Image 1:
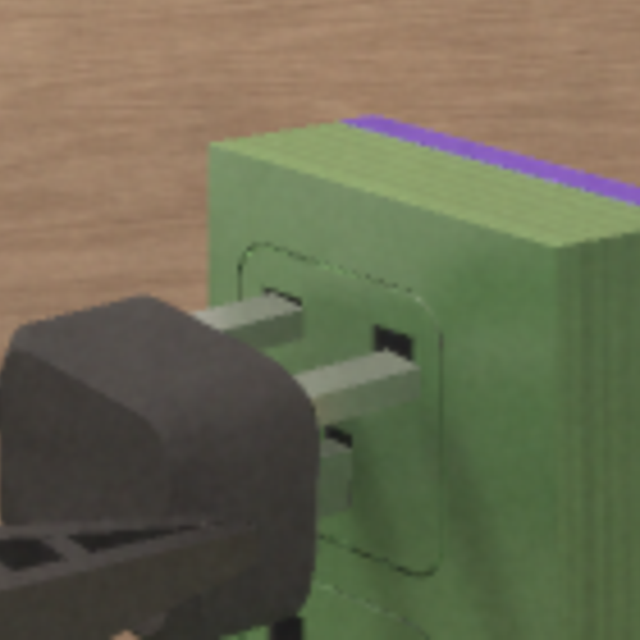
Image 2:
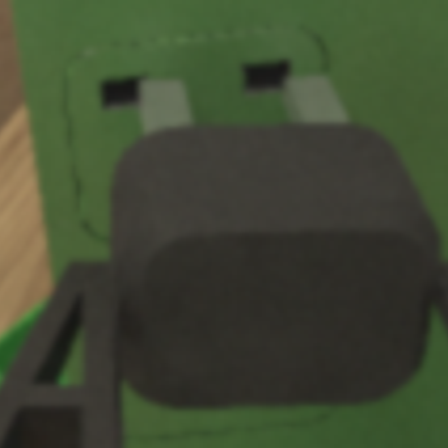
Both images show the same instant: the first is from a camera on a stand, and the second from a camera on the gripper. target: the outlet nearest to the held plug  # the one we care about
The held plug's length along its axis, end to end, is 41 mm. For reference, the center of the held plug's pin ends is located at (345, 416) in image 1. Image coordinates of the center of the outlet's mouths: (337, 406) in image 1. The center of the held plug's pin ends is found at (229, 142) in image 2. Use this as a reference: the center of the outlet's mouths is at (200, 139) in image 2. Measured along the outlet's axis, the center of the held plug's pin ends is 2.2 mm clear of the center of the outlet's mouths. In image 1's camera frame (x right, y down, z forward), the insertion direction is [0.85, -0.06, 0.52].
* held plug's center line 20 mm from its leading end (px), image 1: (217, 451)
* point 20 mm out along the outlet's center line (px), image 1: (209, 434)
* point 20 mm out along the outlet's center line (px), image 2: (217, 211)
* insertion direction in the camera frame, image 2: [-0.02, -0.35, 0.94]
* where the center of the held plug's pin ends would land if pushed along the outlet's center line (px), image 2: (227, 134)
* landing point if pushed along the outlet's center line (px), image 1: (359, 413)
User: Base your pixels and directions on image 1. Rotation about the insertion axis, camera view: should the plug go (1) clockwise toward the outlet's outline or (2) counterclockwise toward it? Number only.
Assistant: 2
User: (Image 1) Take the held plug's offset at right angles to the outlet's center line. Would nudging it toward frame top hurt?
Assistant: No
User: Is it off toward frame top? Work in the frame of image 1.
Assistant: No
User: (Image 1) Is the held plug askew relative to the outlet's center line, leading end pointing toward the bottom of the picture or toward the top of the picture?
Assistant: up
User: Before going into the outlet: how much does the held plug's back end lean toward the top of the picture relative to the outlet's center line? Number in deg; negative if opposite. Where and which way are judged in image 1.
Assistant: -3
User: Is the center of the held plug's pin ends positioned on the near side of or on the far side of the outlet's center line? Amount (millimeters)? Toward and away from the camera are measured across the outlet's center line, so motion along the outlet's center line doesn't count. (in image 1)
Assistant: 4 mm to the near side
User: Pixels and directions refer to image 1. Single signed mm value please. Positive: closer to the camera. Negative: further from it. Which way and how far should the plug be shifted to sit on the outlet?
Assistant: -4
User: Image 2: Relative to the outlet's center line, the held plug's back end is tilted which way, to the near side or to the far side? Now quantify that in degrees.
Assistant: 3° to the far side
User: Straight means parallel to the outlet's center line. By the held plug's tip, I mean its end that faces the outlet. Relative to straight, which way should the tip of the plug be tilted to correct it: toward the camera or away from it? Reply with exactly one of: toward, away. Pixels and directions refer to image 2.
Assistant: away
